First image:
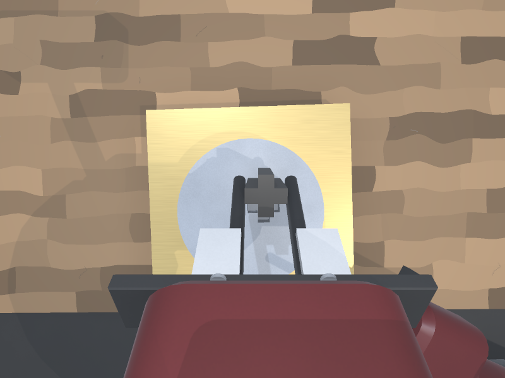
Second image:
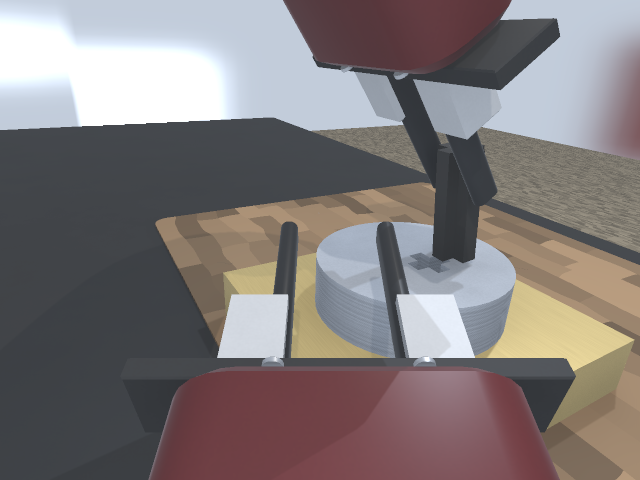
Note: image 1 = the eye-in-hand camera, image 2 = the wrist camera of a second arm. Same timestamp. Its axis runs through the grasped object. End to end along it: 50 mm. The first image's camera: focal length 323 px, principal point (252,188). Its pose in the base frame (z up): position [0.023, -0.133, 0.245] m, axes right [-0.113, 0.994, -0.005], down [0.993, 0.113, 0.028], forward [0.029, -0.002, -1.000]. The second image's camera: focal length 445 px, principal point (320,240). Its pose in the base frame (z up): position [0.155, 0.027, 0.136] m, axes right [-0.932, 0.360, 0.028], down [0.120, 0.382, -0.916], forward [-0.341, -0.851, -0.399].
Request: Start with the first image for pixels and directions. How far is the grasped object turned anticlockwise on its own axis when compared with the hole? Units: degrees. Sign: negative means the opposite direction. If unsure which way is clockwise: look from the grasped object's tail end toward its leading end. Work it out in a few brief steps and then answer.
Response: Across its leading end, its midline runs from (248,183) to (280,183)
Matched to the hole, that would run from (248,184) to (280,183)
So it's rolled about 2° clockwise
Final answer: -2
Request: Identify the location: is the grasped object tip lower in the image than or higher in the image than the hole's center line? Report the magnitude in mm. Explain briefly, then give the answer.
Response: Leading end at (264,183), hole at (263,206)
Gap along the axis ≈ 2.1 mm
Pushed straight in, it lands at (263,183)
Its miss has a component of 22.8 px toward the top of the picture
Scale that way ≈ 1.61 px/mm
Offset = 22.8 / 1.61 = 14.2 mm
Final answer: higher, 14.2 mm
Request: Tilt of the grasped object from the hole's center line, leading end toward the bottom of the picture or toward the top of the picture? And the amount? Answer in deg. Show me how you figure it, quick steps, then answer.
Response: Leading end at (264,183)
50 mm back along its center line: (266,196)
If it were straight, that would be at (267,185)
The difference has a component of 10.9 px toward the bottom of the picture
At about 2.18 px/mm, that's 10.9 / 2.18 = 5.0 mm
Its tail end leans asin(5.0 / 50) = 6° that way, so its leading end points toward the top of the picture
Final answer: up, 6 deg
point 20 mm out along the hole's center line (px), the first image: (264,209)
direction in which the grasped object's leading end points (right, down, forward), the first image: [0.02, -0.13, 0.99]
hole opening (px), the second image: (429,262)
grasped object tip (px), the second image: (453,253)
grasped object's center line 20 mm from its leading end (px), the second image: (456,214)
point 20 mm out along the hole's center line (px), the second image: (435,221)
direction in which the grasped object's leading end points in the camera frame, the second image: [0.07, 0.90, 0.43]
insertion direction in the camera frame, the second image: [-0.03, 0.92, 0.40]
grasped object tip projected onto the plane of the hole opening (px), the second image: (452,257)
